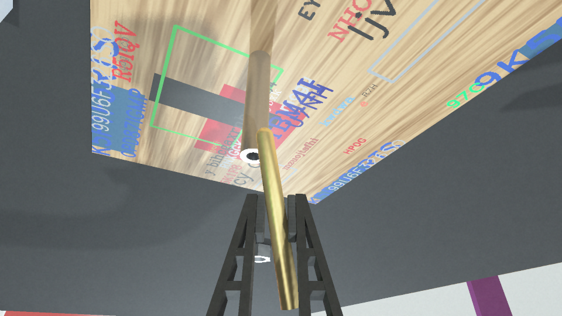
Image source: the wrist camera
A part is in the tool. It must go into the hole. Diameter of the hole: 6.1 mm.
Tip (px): (263, 128)

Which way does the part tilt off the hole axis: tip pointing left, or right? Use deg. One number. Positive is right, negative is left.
-11

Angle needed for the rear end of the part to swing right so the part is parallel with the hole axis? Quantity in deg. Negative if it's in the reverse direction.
-11

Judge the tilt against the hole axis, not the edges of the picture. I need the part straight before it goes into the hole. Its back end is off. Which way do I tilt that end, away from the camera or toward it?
Toward the camera.

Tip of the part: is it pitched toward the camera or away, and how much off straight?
Toward, 15°
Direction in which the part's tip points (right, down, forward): [-0.16, -0.94, 0.29]
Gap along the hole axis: 4.4 mm
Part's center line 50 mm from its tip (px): (288, 287)
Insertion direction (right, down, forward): [0.00, -0.84, 0.55]
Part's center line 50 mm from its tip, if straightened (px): (256, 288)
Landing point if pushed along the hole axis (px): (263, 118)
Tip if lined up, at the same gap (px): (253, 165)
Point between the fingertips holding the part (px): (276, 198)
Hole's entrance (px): (253, 156)
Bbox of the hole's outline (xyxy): [246, 152, 261, 160]

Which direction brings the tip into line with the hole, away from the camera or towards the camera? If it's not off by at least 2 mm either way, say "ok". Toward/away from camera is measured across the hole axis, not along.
Away

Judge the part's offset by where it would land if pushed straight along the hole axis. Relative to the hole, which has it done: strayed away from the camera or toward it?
toward
